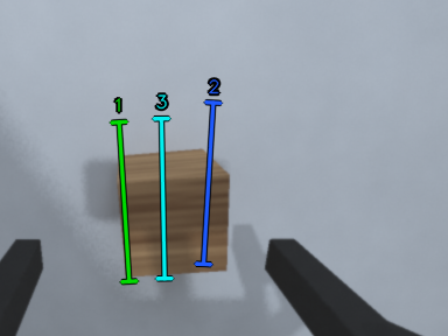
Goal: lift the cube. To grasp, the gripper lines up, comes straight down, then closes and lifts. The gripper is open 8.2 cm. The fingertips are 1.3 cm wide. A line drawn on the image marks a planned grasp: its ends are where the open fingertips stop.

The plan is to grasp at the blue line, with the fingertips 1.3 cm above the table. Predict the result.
It's held firmly, and lifts cleanly.
